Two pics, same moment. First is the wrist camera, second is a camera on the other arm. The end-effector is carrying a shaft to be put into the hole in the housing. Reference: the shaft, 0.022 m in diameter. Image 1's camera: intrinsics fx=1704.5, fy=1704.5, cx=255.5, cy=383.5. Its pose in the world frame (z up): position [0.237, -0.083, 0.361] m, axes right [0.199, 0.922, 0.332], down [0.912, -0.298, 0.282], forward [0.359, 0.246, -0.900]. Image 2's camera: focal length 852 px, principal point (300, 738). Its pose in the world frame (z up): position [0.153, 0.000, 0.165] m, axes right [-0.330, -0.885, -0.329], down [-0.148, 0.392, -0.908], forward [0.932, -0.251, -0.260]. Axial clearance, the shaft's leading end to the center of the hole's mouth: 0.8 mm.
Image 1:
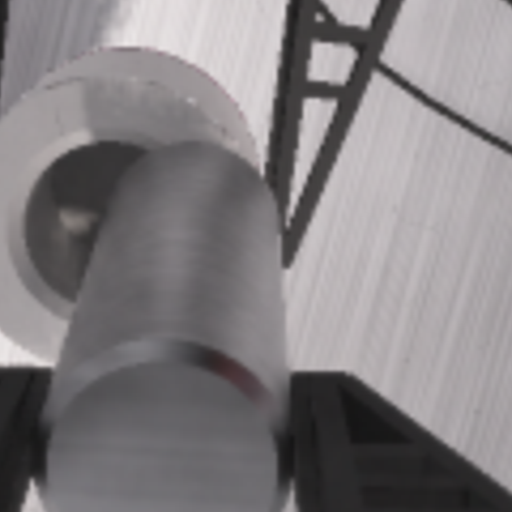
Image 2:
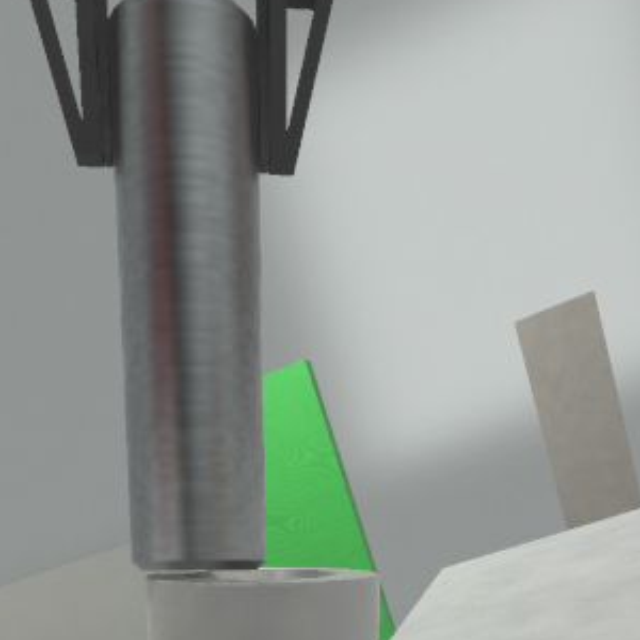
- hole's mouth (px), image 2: (262, 573)
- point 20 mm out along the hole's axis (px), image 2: (260, 449)
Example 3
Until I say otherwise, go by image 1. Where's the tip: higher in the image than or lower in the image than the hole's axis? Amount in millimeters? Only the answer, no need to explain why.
higher, 0.9 mm
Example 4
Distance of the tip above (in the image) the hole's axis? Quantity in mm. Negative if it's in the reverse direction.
0.9
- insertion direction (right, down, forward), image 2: [0.01, 0.97, 0.25]
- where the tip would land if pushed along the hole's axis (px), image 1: (192, 223)
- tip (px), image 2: (199, 570)
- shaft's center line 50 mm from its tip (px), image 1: (176, 353)
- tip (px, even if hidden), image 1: (192, 224)
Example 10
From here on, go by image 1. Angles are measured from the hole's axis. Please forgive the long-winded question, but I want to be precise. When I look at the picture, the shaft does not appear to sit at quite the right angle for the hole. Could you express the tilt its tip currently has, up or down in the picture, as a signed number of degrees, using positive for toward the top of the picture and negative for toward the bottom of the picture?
+4°
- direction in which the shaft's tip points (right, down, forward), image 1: [0.00, -0.34, 0.94]
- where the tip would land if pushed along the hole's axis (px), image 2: (199, 575)
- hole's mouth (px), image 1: (109, 231)
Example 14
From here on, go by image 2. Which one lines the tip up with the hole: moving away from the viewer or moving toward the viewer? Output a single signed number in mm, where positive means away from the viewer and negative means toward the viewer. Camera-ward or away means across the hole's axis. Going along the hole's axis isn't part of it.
1.5
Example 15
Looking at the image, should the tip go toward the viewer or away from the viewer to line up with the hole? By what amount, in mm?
away, 1.5 mm
